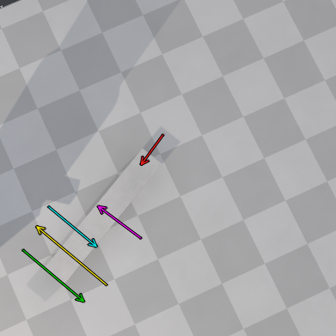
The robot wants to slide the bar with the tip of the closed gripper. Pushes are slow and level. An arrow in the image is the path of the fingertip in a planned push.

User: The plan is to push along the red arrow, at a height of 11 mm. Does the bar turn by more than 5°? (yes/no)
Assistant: no
